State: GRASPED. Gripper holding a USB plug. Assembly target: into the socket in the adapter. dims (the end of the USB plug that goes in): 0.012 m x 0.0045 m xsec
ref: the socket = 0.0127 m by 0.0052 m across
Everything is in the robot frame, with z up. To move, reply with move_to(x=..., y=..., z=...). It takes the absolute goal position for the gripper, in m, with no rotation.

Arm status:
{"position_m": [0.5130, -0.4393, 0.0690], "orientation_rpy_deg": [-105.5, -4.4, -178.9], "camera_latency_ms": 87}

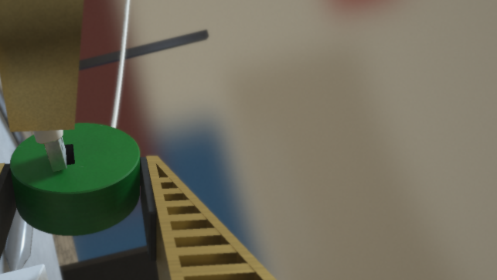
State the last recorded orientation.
[-105.5, -4.4, -178.9]
